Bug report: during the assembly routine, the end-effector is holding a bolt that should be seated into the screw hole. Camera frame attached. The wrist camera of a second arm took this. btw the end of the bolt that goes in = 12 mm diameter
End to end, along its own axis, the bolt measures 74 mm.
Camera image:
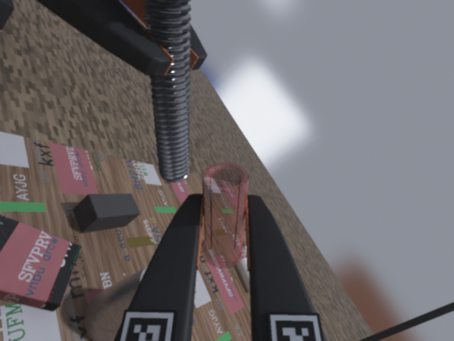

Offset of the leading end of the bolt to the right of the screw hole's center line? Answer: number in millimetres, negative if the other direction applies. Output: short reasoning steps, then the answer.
Leading end at (174, 172), screw hole at (225, 175)
Gap along the axis ≈ 1.0 mm
Pushed straight in, it lands at (174, 174)
Its miss has a component of 51.0 px to the left
Scale that way ≈ 2.46 px/mm
Offset = 51.0 / 2.46 = 20.7 mm
=> -20.7
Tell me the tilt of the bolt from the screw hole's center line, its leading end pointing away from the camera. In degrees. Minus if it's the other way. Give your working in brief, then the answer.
If it were straight, the bolt would be seen about 54° from end-on
It's seen about 45° from end-on
Its rear end leans 54 - 45 = 9° nearer to the camera, so its leading end points further from the camera
=> 9
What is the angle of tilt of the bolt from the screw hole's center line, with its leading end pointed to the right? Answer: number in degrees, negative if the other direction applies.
-4
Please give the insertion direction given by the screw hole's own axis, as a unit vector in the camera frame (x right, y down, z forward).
[-0.03, 0.80, 0.59]
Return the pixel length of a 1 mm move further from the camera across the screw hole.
1.5
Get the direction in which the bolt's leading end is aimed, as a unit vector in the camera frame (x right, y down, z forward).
[-0.11, 0.71, 0.69]
